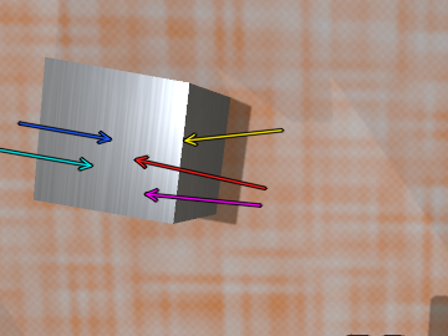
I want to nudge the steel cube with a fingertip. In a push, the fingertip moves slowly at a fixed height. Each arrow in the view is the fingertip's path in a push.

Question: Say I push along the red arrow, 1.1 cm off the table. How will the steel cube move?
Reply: It slides, and turns clockwise by about 30° (seen from above).

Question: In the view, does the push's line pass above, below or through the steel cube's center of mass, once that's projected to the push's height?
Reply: Below it

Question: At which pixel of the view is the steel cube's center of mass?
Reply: (140, 144)

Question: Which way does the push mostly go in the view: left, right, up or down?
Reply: left

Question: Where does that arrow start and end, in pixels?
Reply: From (265, 188) to (136, 159)
